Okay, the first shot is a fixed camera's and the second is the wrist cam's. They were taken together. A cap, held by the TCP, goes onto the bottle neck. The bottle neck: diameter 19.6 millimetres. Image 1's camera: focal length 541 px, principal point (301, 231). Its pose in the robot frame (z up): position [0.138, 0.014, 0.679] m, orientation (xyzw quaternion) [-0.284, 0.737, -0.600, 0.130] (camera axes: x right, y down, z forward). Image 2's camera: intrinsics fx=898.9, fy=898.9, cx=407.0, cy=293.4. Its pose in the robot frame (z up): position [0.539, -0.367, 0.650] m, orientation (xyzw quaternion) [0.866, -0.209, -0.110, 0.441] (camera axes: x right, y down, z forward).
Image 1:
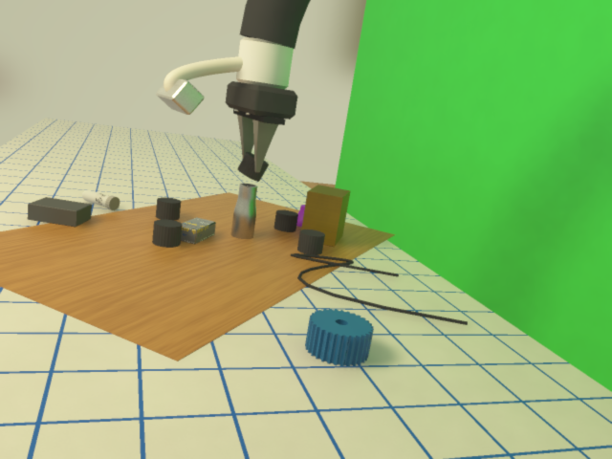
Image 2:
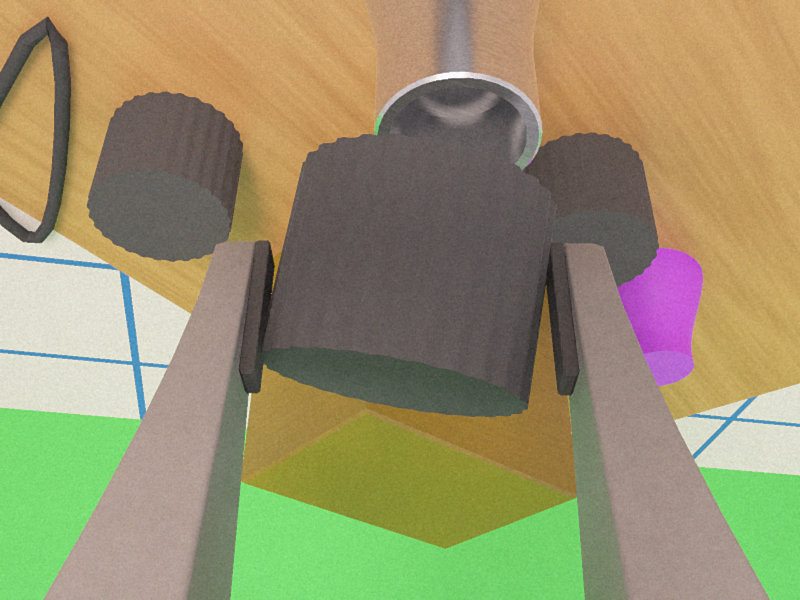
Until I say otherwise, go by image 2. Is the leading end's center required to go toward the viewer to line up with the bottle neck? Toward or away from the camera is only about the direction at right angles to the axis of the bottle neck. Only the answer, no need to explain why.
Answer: no
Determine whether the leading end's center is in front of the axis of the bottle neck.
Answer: yes
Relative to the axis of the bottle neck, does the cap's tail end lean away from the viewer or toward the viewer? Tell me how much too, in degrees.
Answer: away, 19.1°
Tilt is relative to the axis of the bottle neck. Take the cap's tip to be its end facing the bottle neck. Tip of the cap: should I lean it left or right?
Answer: Left.
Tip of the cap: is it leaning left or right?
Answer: Right.
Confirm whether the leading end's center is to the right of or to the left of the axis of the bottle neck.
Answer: left
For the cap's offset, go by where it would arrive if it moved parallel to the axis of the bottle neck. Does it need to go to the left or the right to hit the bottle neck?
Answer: right
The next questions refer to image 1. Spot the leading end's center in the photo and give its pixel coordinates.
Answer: (248, 175)
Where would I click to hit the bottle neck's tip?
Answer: (248, 184)
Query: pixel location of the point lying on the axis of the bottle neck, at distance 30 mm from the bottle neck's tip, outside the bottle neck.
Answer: (252, 157)
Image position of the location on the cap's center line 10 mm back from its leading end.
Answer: (253, 167)
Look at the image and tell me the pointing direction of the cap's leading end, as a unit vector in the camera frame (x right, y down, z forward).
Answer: [-0.51, 0.83, 0.22]
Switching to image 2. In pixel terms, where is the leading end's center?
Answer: (428, 195)
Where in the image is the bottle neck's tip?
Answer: (457, 140)
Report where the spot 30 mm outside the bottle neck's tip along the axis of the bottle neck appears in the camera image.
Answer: (466, 360)
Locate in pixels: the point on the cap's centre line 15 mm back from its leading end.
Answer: (402, 330)
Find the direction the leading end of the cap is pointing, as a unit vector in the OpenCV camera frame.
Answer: [0.18, -0.94, 0.28]
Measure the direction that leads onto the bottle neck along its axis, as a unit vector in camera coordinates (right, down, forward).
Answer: [0.01, -0.81, 0.59]
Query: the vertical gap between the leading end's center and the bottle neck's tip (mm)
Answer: 11.5 mm
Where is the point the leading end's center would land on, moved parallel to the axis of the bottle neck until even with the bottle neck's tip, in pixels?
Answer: (427, 119)
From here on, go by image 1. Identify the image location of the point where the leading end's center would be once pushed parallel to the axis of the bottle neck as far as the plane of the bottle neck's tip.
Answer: (247, 185)
